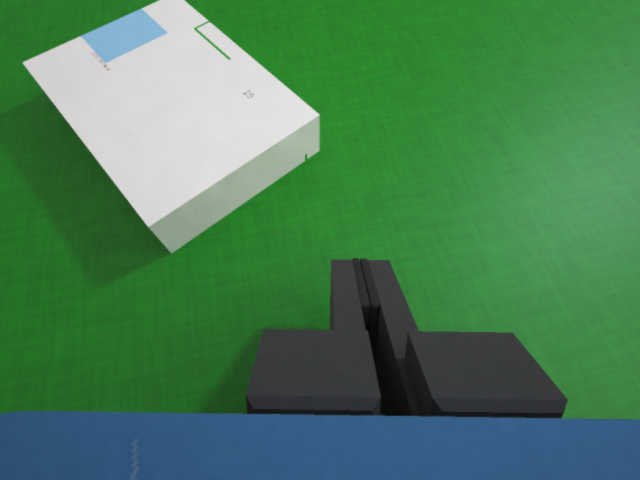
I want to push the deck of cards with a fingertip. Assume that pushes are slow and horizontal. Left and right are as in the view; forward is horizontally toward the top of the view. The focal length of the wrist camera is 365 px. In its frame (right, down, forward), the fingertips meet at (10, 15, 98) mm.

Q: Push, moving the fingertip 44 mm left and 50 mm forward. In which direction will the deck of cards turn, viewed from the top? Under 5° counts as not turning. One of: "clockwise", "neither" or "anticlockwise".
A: neither

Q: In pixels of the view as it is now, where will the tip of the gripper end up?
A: (217, 150)
